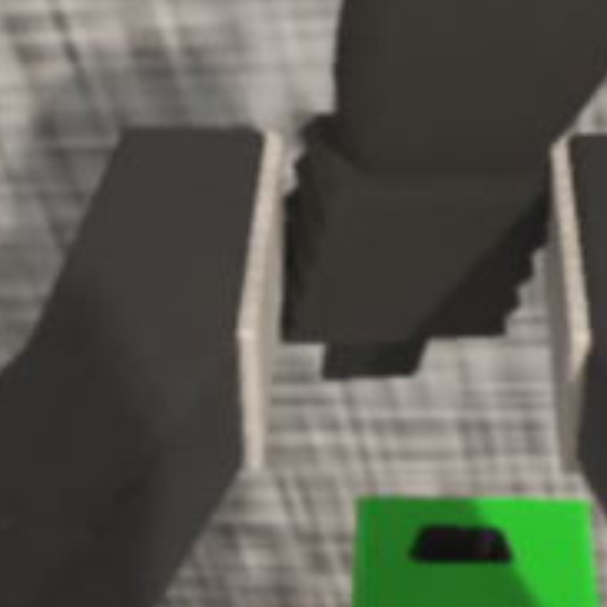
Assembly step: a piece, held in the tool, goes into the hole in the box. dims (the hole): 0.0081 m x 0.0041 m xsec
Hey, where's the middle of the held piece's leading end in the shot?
(364, 362)
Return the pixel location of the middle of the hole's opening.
(461, 544)
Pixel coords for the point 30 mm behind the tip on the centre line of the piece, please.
(475, 51)
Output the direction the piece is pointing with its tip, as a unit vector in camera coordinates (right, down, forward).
[-0.24, 0.68, 0.69]
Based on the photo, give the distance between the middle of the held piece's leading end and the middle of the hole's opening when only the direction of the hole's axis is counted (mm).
17.1 mm
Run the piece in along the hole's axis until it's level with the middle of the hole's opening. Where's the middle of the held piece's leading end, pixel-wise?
(365, 538)
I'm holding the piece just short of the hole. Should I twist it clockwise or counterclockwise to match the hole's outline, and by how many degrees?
Clockwise, 16 degrees.
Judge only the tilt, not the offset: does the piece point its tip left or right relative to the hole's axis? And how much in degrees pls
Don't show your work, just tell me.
Left, 13 degrees
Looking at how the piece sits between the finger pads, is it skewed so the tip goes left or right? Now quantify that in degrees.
Left, 13 degrees
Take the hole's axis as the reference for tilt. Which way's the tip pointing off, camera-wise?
Away from the camera.
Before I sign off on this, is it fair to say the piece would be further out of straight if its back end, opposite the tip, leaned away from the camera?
No
